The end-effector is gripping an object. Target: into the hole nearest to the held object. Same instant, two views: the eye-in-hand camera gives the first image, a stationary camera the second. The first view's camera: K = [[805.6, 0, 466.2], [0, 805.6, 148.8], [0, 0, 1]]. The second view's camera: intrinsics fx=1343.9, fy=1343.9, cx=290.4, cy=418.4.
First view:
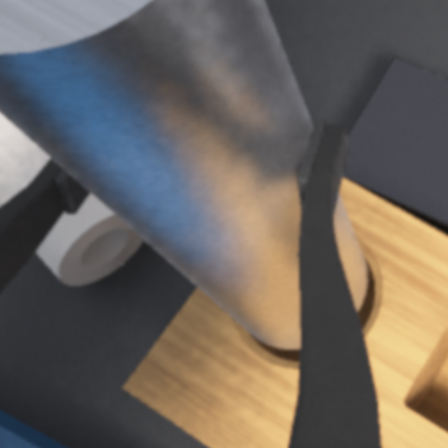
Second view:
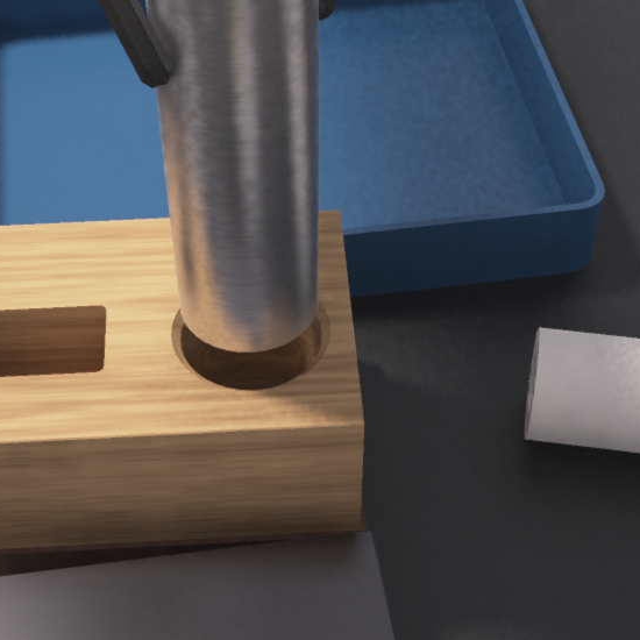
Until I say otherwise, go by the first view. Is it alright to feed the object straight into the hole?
Yes. It's lined up and straight, so push it straight in.
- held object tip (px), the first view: [299, 280]
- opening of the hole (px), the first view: [307, 291]
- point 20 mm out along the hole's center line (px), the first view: [290, 268]
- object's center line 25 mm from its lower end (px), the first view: [276, 247]
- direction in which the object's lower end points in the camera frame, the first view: [0.00, 0.42, 0.91]
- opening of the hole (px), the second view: [250, 330]
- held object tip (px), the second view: [249, 300]
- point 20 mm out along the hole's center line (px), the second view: [247, 268]
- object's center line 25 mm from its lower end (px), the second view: [244, 218]
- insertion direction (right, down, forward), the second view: [0.01, 0.64, 0.77]
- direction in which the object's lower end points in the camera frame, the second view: [0.01, 0.64, 0.77]
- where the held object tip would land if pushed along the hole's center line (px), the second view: [250, 330]
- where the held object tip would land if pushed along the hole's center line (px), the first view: [307, 291]
